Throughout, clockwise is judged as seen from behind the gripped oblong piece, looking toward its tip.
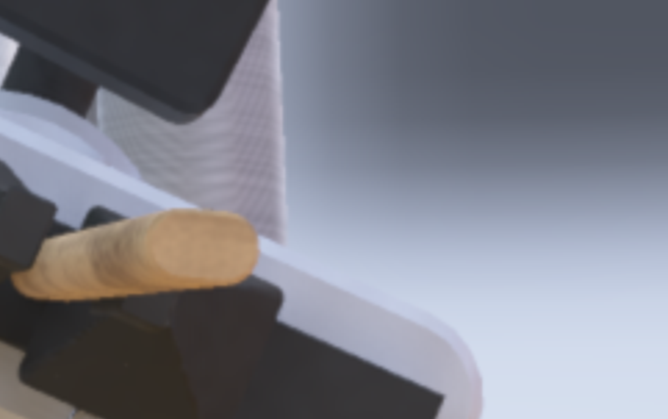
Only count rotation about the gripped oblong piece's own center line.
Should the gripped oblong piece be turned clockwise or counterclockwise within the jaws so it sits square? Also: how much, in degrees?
19 degrees counterclockwise
